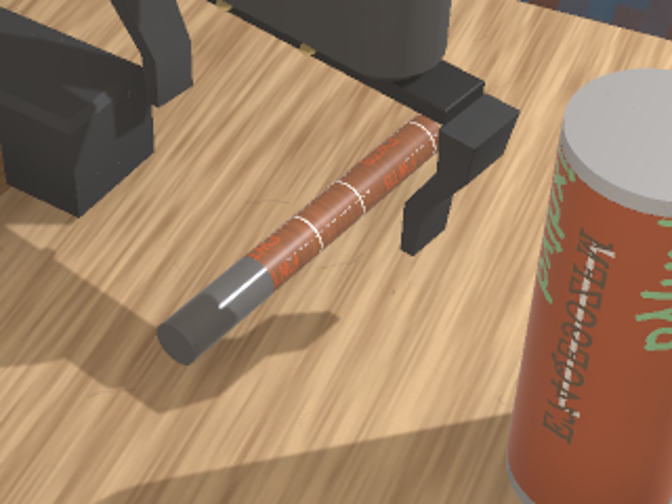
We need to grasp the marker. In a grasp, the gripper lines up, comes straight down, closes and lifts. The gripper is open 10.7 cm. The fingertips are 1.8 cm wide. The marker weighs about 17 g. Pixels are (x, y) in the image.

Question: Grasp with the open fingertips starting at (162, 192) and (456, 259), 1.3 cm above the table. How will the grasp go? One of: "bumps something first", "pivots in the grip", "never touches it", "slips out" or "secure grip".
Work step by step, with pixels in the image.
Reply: Way in: clear.
The fingers overlap it by 0.3 cm from their tips.
They meet a corner or a slope.
That's too steep for friction to hold.
Answer: slips out
